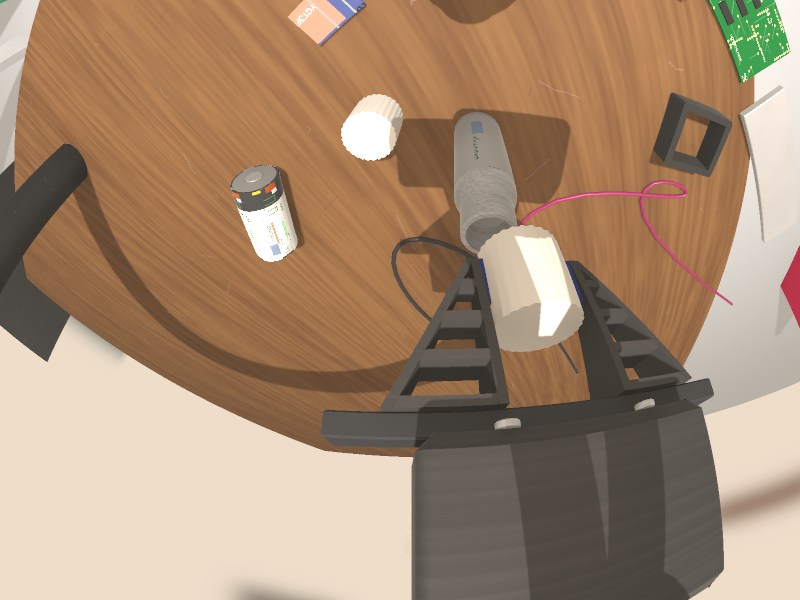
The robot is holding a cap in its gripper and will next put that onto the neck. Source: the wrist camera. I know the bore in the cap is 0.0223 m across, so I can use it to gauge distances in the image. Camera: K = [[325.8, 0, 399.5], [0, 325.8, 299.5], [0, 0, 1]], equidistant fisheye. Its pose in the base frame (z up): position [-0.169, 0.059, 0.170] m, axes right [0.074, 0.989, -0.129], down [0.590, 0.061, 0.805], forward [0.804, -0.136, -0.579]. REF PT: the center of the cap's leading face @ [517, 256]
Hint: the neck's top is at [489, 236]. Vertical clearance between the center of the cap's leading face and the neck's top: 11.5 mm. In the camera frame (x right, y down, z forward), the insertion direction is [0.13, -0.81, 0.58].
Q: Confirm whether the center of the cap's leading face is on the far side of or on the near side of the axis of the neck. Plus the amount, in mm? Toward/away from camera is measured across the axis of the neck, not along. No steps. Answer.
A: Near side, 0.3 mm
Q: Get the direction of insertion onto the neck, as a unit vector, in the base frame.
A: [0.00, 0.00, -1.00]
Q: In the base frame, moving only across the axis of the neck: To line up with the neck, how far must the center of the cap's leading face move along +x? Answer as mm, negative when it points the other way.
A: 2.4
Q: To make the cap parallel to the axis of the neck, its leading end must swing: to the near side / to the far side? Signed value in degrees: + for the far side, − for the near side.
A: 2
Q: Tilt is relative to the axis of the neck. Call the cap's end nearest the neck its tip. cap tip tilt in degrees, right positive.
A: -7
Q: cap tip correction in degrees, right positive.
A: 7
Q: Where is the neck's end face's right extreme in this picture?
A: [517, 233]
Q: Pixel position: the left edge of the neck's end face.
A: [461, 239]
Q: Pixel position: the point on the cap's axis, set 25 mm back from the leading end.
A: [536, 323]
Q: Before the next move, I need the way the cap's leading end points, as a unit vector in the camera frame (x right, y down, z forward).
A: [0.01, -0.81, 0.58]
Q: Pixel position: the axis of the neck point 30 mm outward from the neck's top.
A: [494, 306]
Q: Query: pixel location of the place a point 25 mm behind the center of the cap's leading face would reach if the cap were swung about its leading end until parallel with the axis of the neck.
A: [526, 323]
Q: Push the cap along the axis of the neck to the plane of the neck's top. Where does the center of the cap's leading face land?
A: [514, 232]
